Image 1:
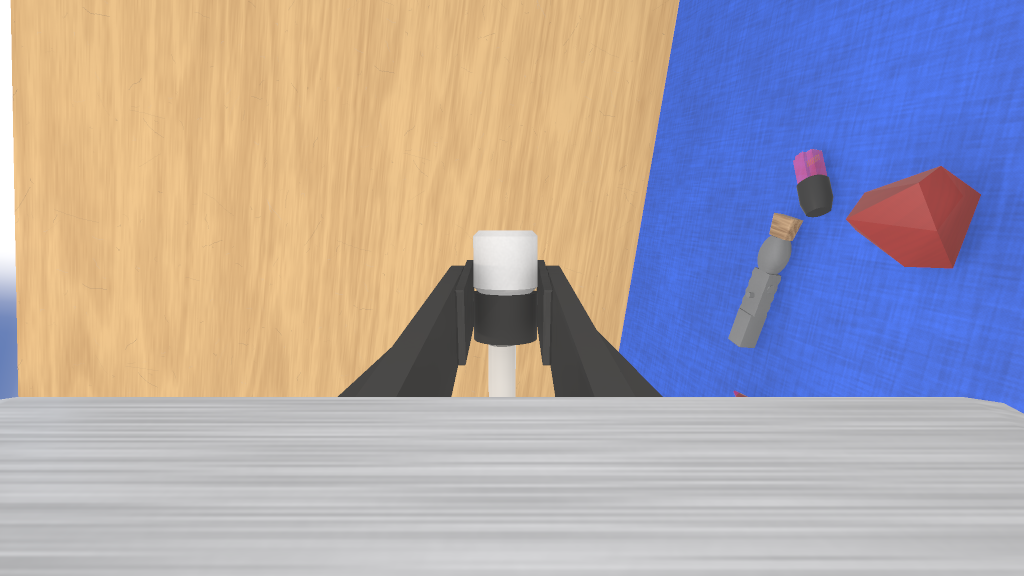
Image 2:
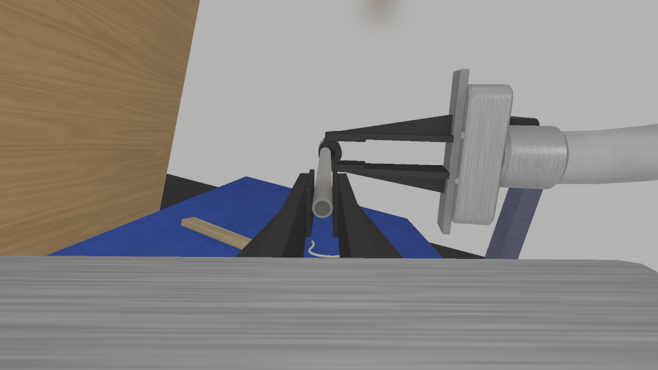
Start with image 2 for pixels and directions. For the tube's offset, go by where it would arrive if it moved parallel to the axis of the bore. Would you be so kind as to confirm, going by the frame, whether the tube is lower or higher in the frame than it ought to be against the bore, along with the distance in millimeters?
Higher, 1 mm

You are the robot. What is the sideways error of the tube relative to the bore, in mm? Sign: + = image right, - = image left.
-4 mm

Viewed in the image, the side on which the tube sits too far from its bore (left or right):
Left

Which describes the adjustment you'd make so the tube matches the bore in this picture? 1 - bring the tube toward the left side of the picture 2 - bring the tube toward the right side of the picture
2
